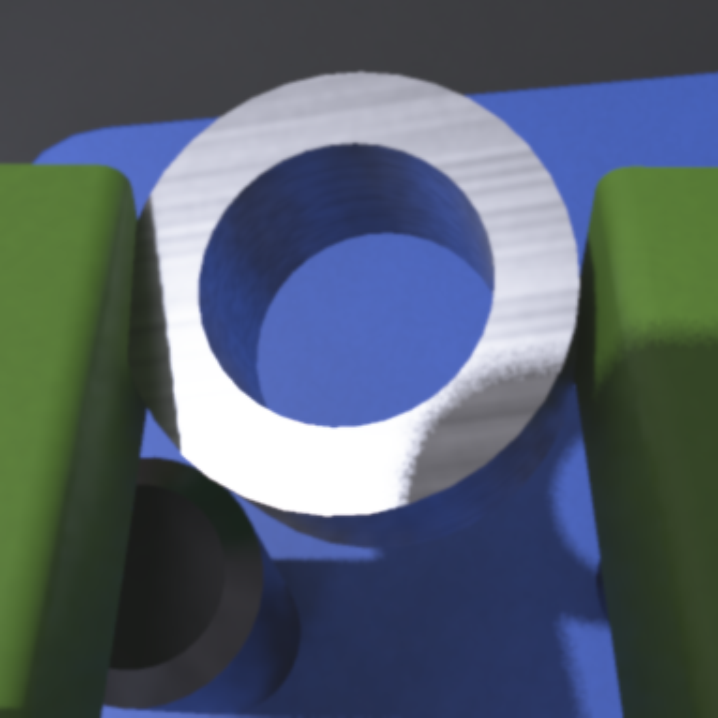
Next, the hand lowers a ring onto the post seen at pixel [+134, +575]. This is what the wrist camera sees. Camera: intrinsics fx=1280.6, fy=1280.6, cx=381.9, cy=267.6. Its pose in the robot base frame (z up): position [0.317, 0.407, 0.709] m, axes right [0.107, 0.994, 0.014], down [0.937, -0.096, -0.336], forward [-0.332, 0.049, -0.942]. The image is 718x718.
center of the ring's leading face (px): [380, 351]
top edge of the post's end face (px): [139, 484]
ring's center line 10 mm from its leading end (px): [354, 299]
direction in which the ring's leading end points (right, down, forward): [0.14, 0.33, 0.93]
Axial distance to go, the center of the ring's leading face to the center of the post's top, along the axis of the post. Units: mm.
Unclear when looking along the axis: about 0 to 6 mm. A side view would settle it.
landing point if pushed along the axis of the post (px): [380, 359]
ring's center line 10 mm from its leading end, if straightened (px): [383, 298]
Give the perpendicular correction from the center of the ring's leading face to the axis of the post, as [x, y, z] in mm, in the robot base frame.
[11.1, -15.2, 0.0]
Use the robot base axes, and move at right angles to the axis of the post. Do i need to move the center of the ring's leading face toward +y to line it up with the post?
no
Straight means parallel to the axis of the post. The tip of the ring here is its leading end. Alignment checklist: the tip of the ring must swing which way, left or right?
left
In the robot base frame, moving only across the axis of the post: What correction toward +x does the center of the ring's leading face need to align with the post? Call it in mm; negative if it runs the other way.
11.1
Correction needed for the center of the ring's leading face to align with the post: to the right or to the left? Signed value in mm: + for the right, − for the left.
-13.9
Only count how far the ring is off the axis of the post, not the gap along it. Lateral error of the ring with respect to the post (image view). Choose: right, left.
Right
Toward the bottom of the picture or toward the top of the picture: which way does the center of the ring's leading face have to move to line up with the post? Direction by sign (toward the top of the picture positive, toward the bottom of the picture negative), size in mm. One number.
-12.7
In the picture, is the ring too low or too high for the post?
It's too high in the picture.
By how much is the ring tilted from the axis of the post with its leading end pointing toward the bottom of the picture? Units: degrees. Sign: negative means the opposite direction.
0
